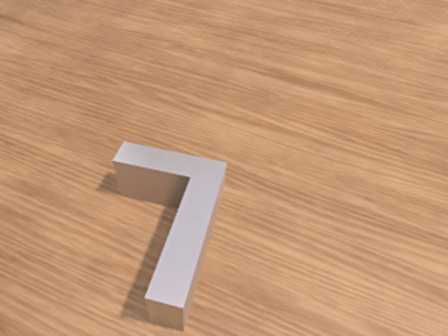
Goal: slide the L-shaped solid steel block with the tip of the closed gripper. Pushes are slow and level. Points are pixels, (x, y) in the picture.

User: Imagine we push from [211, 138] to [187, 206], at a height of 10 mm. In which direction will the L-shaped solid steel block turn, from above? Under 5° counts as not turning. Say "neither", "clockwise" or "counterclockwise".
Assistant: neither

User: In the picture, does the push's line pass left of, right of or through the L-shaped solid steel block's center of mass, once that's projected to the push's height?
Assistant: Through it

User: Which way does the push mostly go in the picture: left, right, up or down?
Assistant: down
